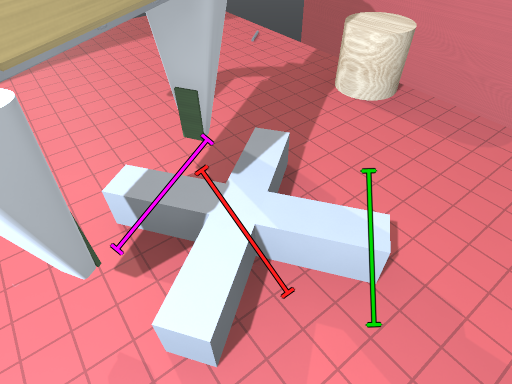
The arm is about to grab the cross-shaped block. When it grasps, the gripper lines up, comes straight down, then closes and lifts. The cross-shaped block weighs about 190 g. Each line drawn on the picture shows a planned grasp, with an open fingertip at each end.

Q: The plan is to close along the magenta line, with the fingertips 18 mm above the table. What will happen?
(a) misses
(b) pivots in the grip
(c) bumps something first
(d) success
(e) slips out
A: d
